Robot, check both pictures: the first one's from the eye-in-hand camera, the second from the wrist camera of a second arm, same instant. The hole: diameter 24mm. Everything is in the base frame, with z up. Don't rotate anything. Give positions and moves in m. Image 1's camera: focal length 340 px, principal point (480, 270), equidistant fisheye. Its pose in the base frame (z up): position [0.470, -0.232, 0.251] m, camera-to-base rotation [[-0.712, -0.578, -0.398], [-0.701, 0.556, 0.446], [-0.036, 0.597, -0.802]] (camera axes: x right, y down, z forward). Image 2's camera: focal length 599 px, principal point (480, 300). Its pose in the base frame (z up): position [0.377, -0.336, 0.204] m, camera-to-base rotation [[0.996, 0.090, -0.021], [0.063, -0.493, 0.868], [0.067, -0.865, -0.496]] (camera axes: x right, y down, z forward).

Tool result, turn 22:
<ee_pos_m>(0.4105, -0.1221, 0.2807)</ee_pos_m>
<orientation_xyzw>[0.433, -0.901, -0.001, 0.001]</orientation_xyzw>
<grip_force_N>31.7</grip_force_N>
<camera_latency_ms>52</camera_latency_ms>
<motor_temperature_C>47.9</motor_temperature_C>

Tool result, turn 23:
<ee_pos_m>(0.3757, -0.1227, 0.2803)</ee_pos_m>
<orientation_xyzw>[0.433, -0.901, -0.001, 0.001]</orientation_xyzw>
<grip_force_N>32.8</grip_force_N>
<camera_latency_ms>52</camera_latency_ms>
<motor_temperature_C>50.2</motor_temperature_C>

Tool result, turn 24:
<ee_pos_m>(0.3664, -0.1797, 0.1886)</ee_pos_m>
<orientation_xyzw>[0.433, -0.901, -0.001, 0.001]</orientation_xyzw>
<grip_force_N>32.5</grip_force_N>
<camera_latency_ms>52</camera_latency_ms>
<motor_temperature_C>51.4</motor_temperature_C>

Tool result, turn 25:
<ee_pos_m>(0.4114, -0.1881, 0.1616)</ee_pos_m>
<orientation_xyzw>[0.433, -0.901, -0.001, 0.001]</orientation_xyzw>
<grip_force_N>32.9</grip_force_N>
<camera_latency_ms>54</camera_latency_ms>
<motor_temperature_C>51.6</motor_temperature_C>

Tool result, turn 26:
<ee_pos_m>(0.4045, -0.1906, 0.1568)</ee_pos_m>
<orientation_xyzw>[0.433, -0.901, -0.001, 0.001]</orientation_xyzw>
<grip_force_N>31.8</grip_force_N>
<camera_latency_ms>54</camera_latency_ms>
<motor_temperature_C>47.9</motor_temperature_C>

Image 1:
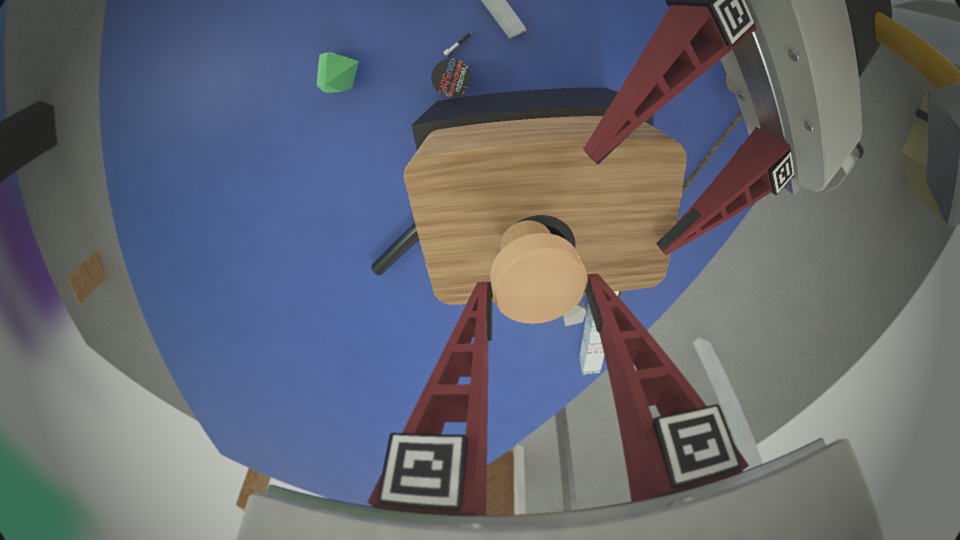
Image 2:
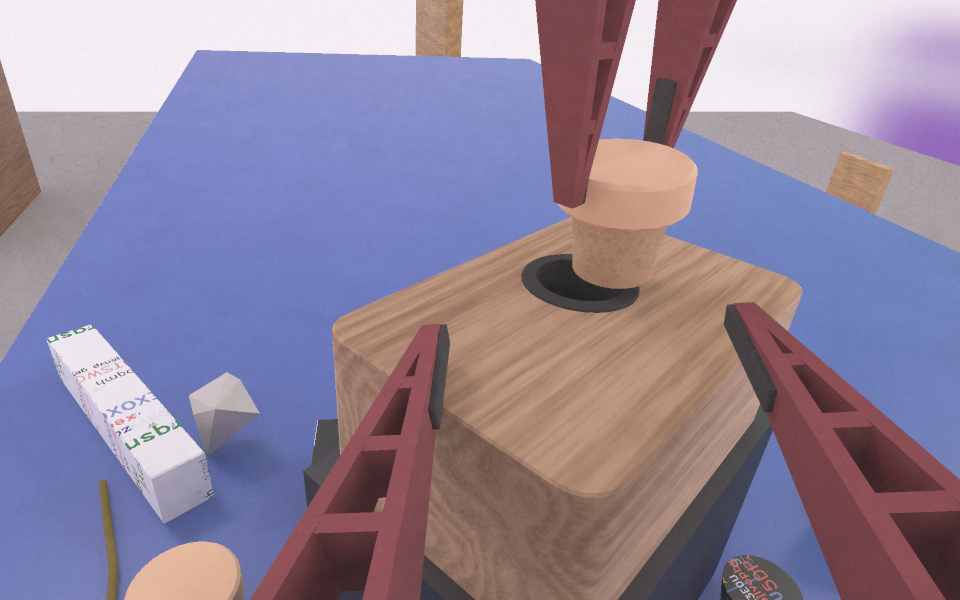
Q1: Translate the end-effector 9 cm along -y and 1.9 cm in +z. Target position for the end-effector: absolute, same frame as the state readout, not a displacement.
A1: (0.4045, -0.2806, 0.1758)

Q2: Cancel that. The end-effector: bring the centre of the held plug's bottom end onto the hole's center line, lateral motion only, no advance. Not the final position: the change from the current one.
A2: (-0.0080, -0.0007, 0.0000)

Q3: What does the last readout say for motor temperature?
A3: 47.9 C
